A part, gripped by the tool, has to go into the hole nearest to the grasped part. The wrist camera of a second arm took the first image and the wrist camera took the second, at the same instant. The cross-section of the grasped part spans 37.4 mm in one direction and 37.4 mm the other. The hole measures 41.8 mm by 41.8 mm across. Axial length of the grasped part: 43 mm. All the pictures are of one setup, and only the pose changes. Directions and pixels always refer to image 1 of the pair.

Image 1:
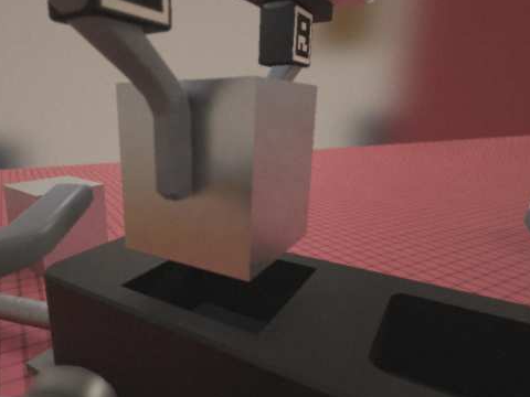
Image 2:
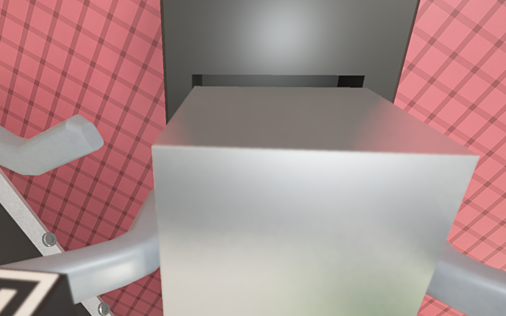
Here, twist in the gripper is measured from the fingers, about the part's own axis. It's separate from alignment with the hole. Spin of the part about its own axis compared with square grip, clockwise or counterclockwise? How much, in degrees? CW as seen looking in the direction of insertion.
0°
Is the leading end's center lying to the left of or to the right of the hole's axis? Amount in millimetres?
1.1 mm left
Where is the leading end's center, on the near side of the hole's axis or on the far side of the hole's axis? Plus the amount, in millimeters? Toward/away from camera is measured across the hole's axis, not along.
0.6 mm to the far side
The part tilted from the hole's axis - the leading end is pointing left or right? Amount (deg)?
0°
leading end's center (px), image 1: (220, 241)
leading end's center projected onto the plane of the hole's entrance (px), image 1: (219, 275)

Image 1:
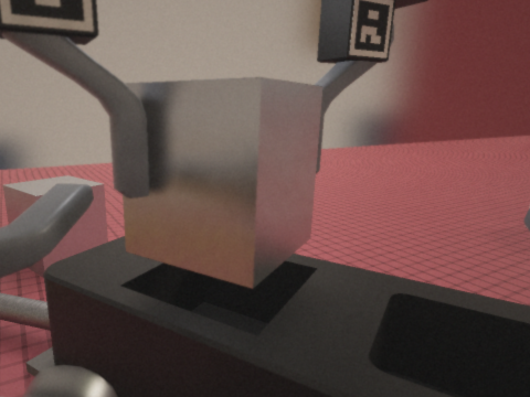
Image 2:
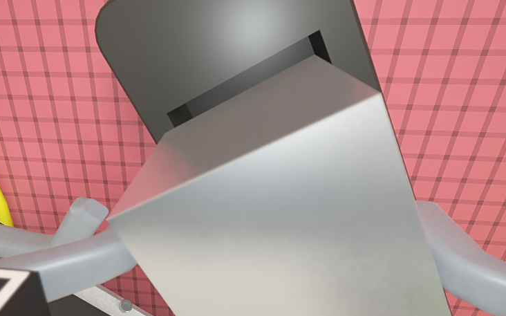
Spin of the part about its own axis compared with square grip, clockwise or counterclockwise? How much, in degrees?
28° counterclockwise
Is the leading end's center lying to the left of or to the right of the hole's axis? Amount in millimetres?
0.5 mm left
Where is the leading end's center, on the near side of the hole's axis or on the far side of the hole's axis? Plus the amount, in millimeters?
1.8 mm to the near side
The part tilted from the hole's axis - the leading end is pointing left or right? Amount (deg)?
0°
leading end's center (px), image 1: (222, 245)
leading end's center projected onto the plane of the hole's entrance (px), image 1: (222, 279)

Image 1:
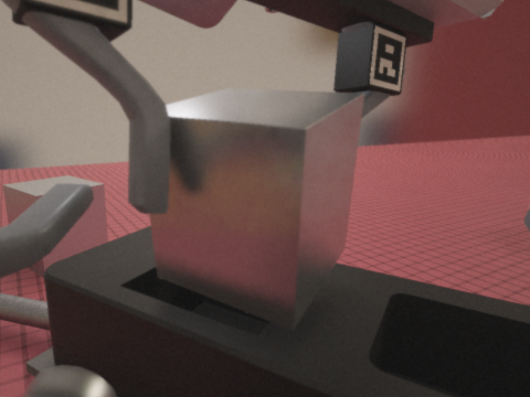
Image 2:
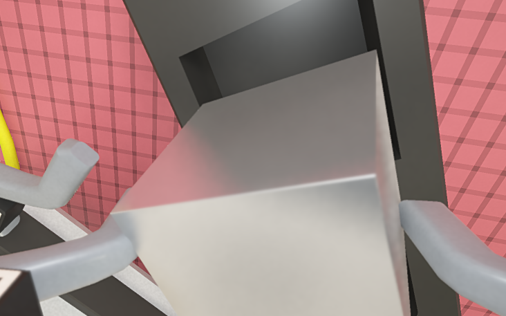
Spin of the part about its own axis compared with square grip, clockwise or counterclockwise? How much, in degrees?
23° counterclockwise
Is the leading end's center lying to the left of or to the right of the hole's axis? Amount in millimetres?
8.5 mm right
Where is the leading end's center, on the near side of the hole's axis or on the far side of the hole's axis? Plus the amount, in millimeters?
4.6 mm to the near side
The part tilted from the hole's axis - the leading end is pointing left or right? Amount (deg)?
2° right
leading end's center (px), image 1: (254, 262)
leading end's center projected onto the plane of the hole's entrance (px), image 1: (253, 285)

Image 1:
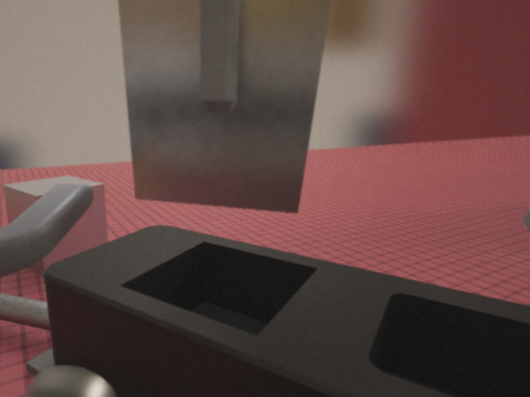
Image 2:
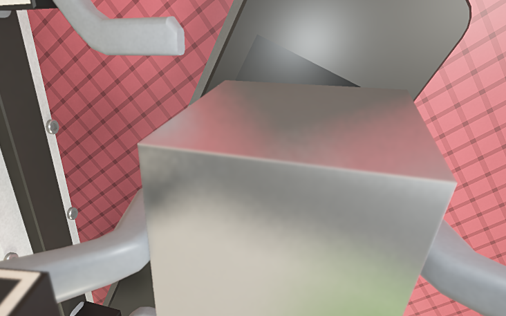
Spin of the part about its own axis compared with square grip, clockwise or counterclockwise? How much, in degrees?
0°
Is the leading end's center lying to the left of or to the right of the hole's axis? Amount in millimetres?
0.5 mm left
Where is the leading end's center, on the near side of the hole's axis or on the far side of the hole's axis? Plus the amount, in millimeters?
0.6 mm to the far side
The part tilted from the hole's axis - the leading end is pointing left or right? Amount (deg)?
1° left
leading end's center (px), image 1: (223, 173)
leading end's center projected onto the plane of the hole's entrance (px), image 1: (222, 275)

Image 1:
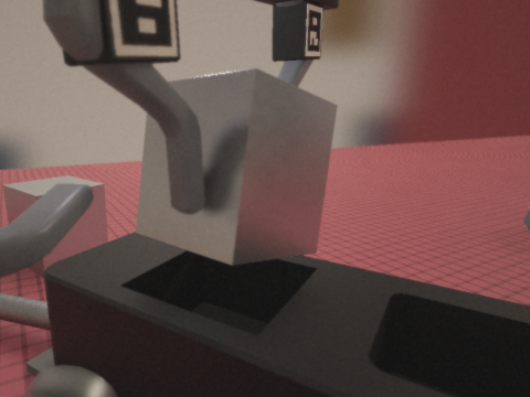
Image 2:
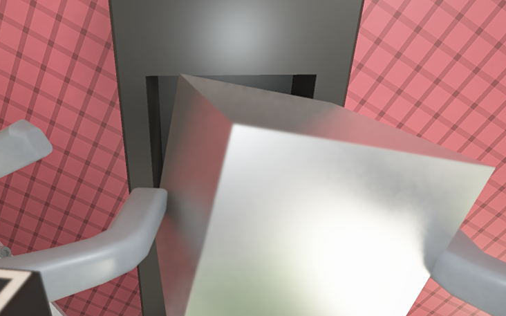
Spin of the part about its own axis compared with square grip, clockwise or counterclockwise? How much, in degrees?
12° clockwise
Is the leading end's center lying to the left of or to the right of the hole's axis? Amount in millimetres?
0.5 mm right
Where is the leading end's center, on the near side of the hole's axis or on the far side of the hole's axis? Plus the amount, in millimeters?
2.4 mm to the far side
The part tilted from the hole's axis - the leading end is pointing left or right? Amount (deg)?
6° left
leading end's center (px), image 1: (226, 243)
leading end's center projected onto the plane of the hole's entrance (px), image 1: (225, 273)
